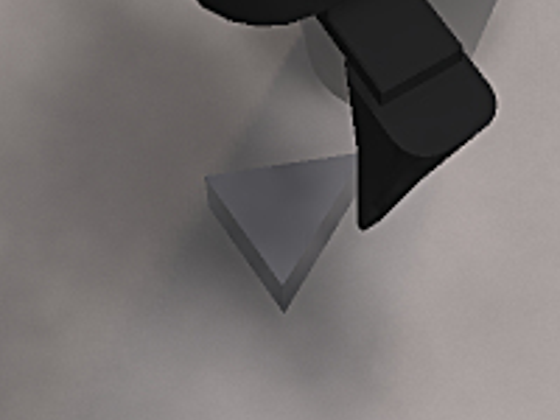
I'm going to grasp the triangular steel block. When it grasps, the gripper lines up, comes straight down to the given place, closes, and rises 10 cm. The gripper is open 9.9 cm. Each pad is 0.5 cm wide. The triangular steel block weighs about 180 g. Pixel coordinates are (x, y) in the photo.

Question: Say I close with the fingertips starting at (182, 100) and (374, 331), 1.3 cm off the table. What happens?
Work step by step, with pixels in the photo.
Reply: Way in: clear.
The fingers overlap it by 1.1 cm from their tips.
Width at the pads: 3.1 cm
Once gripped, the pads press on it about 25° from head-on.
Weight: about 180 g
Center of mass: (285, 218), 0.1 cm horizontally from the middle of where it's gripped
The pads can hold that.
Answer: It's held firmly, and lifts cleanly.
